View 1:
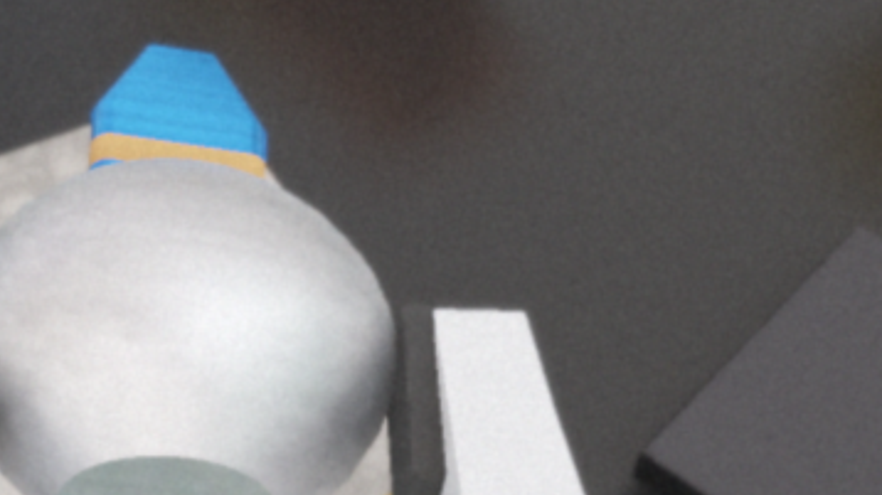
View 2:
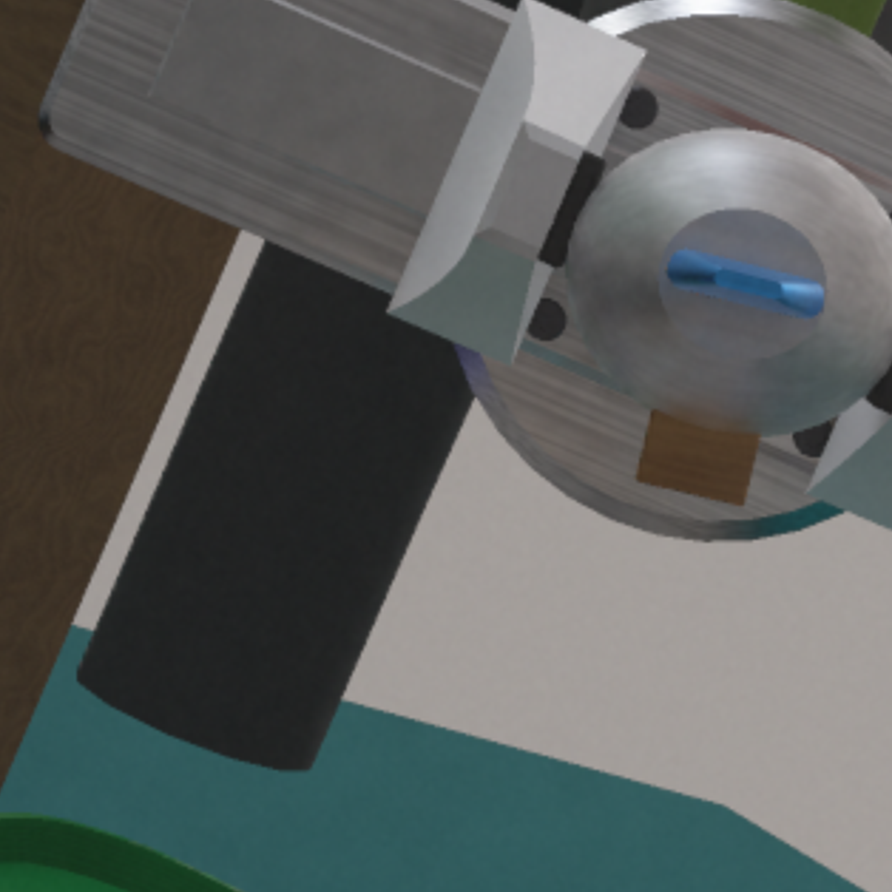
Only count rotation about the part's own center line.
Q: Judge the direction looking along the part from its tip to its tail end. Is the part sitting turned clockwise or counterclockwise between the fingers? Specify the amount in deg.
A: 9.9 deg counterclockwise
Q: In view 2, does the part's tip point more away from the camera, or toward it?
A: Toward
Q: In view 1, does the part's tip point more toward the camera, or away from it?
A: Away
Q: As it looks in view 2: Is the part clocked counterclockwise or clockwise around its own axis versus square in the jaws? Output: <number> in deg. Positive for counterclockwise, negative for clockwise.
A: 9.9
